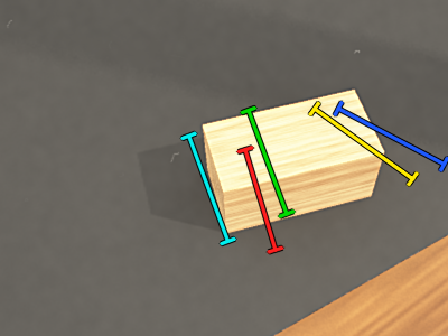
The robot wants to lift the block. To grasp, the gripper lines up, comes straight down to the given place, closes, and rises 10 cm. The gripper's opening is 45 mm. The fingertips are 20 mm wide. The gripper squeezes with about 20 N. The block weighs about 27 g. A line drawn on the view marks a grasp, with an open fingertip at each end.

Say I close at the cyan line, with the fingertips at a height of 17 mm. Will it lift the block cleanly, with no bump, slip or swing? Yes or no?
Yes
